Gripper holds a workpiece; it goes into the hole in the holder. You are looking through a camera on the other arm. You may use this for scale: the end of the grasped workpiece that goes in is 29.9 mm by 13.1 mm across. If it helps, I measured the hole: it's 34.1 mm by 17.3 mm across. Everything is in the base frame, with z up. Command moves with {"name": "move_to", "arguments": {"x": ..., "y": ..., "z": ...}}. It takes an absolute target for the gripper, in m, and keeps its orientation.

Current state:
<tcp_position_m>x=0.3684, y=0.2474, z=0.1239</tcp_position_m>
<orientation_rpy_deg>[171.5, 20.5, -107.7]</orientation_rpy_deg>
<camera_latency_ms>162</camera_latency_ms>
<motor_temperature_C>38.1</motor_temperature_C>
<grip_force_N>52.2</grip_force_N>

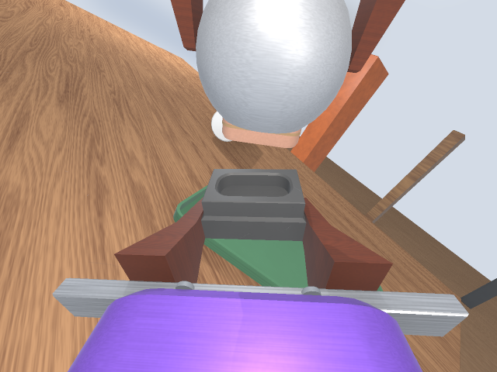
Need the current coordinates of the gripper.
x=0.3684, y=0.2474, z=0.1239
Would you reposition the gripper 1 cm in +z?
{"name": "move_to", "arguments": {"x": 0.3684, "y": 0.2474, "z": 0.1339}}
